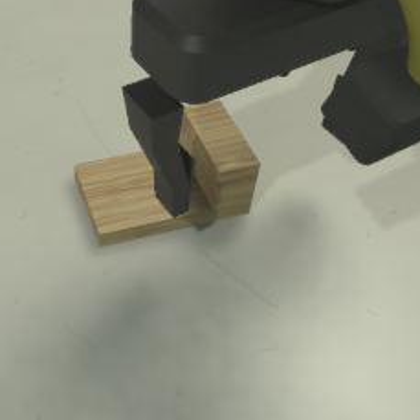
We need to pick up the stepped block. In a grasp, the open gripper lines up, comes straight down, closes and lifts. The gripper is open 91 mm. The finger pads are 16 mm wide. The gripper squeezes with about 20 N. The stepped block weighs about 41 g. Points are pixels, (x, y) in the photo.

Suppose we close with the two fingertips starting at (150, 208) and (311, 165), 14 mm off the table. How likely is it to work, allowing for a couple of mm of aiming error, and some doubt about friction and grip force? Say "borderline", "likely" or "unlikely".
likely
